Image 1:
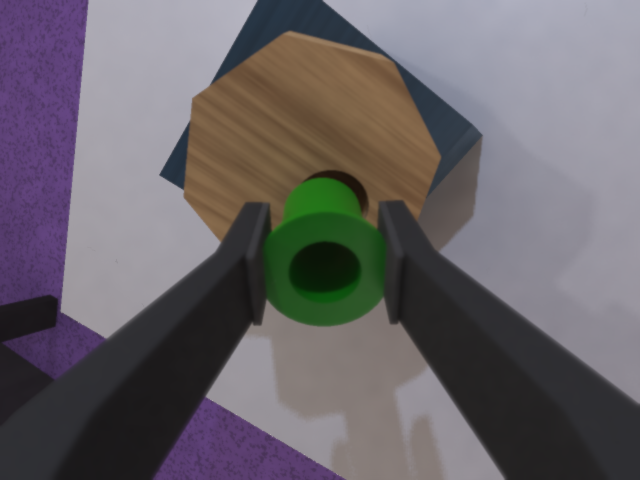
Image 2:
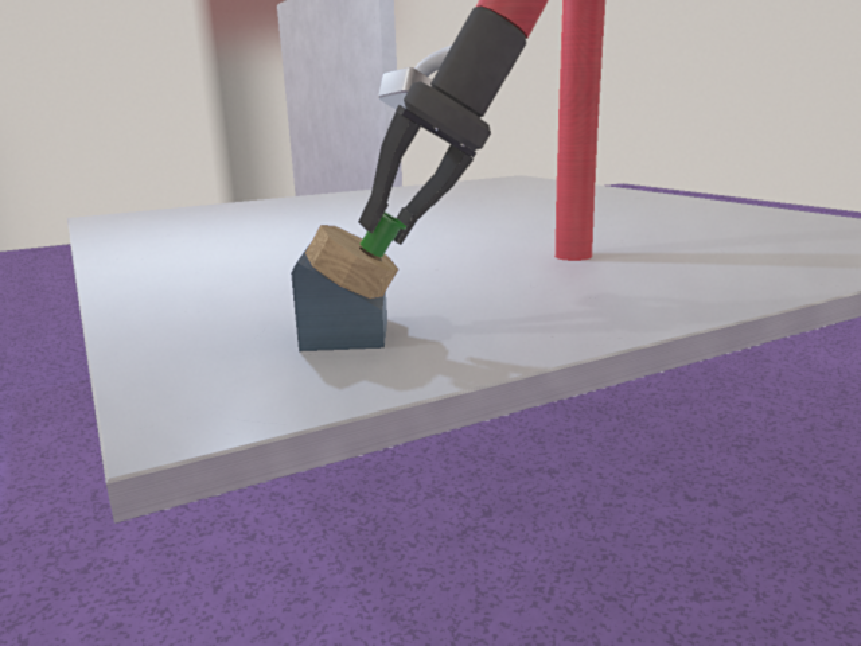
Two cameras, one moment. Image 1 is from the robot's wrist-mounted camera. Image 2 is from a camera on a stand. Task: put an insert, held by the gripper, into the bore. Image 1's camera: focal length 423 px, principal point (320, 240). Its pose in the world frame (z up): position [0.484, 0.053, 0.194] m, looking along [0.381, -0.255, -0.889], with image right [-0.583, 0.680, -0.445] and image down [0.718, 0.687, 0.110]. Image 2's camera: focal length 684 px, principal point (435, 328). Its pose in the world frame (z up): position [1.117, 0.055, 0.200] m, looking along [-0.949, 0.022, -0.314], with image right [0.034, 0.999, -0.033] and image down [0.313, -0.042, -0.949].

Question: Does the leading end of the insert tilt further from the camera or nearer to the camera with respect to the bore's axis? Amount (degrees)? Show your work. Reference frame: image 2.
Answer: If it were straight, the insert would be seen about 78° from end-on
It's seen about 79° from end-on
Its back end leans 79 - 78 = 1° further from the camera, so its leading end points nearer to the camera
Answer: 1° nearer
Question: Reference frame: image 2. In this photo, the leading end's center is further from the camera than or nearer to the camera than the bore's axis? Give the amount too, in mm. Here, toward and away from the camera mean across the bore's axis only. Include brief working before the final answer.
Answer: Image 2: leading end at (371, 250), bore at (370, 254)
Image 1: leading end at (322, 214), bore at (330, 206)
Let g be the gap along the axis, d the offset away from image 2's camera, and s the offset to the right in image 2
s ≈ -1.5 mm
In image 2 it looks 3.1 mm out along the axis: 0.98 g + 0.21 d = 3.1
In image 1 it looks 2.3 mm out along the axis: 0.4 g - 0.68 d + 0.62 s = 2.3
Solving: g = 3.7 mm, d = -2.6 mm
Answer: 2.6 mm nearer
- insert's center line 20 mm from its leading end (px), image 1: (323, 245)
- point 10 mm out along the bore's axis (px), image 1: (331, 220)
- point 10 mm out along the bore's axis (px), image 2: (376, 244)
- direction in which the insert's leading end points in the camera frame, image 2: [-0.53, 0.81, 0.24]
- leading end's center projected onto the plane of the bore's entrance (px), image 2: (369, 253)
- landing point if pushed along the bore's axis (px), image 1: (322, 209)
